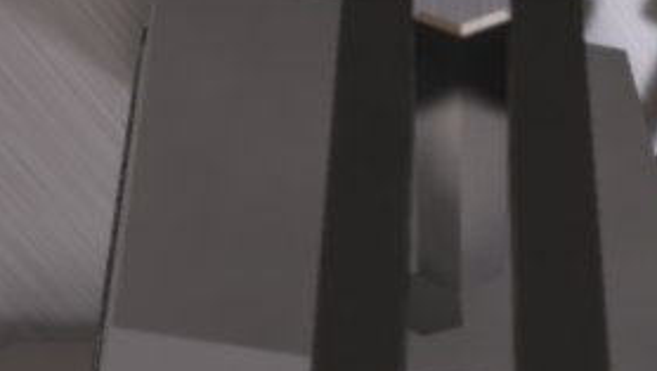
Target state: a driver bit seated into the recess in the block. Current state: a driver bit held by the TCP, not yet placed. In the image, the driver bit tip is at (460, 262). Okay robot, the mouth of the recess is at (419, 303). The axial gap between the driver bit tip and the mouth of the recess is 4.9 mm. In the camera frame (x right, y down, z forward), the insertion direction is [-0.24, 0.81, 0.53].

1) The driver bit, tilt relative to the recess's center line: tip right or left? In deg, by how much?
13 degrees right

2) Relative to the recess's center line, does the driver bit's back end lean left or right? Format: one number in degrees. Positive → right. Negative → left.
-13

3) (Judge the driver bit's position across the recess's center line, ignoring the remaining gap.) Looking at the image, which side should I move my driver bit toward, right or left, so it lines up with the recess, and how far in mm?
Left, 2.7 mm

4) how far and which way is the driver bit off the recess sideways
2.7 mm right

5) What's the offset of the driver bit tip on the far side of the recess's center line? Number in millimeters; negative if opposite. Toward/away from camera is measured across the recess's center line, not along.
+2.2

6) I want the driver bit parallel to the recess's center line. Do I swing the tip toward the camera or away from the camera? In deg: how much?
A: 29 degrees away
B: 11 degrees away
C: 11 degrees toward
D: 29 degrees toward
C
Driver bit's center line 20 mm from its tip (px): (461, 114)
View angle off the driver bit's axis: 44 degrees
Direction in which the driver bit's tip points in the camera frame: [0.02, 0.75, 0.66]
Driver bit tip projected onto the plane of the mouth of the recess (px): (448, 298)
